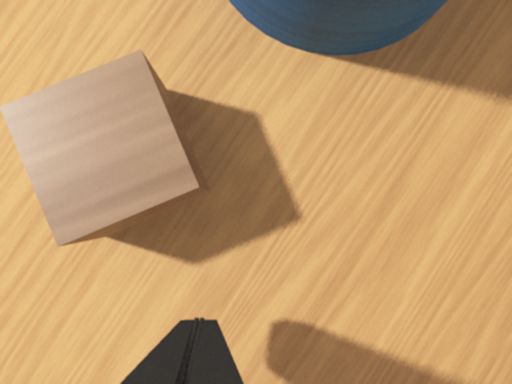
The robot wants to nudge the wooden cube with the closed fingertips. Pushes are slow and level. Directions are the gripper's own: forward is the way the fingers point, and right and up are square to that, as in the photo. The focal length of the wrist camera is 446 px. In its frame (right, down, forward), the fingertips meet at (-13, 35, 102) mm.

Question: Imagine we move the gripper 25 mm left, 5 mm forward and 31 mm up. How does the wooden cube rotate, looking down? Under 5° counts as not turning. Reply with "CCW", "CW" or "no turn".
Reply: CW
